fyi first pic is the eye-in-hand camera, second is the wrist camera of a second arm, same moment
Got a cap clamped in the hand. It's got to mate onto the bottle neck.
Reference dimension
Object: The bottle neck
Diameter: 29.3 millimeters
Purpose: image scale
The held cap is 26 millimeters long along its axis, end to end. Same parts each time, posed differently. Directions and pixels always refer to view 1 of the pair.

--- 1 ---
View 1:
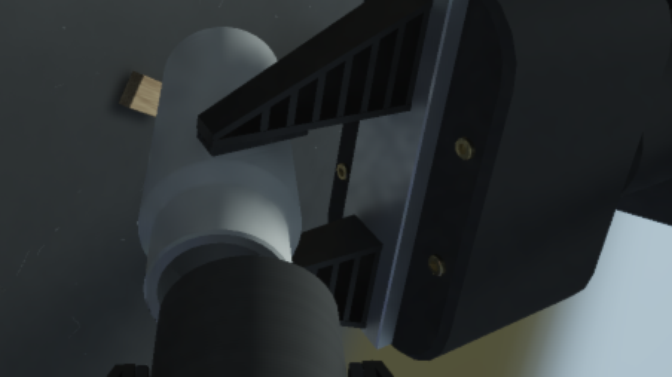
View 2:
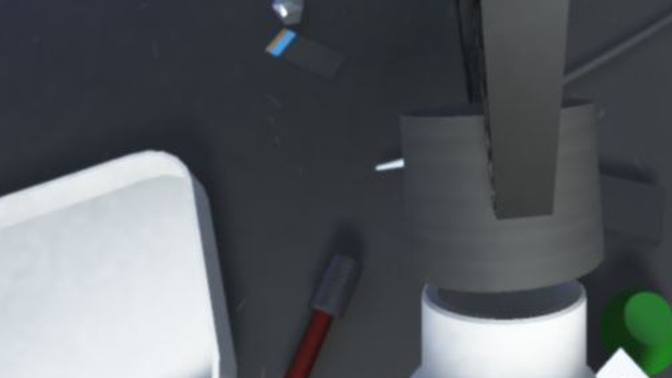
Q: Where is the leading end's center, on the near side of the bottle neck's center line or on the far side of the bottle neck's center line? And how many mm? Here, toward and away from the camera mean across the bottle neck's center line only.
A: 0.0 mm

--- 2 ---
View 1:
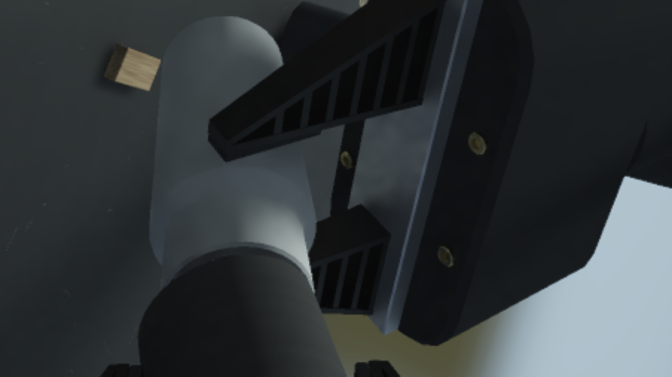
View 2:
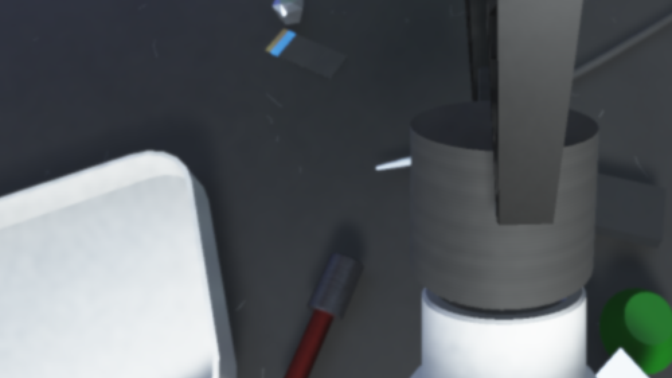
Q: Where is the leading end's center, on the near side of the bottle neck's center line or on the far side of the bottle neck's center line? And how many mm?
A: Far side, 0.1 mm
